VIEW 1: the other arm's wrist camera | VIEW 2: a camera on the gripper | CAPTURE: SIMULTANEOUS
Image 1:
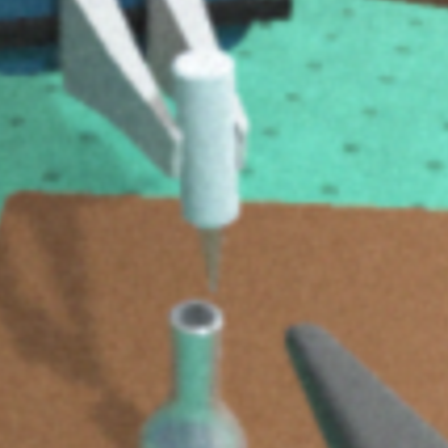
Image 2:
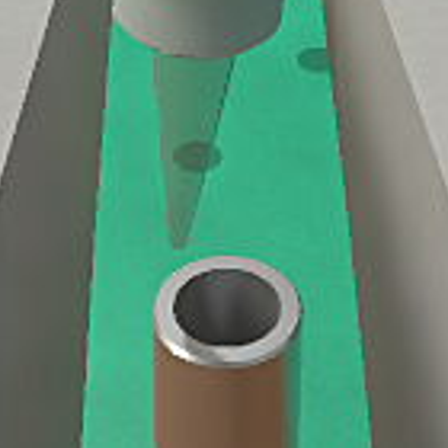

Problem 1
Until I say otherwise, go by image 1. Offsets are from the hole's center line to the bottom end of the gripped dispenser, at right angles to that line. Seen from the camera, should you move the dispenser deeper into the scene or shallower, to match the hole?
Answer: Shallower

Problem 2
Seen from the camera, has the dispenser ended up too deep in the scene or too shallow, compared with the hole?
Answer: Too deep

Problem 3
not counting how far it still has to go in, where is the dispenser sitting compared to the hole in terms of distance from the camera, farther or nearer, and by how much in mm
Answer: farther, 1.2 mm

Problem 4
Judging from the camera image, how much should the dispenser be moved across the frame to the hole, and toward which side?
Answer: 4.7 mm toward the left

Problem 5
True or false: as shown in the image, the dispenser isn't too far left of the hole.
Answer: True

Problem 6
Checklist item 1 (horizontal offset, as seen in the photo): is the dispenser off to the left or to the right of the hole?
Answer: Right

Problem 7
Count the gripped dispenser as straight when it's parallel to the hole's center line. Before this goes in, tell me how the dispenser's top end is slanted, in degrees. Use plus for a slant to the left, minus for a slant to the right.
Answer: +4°
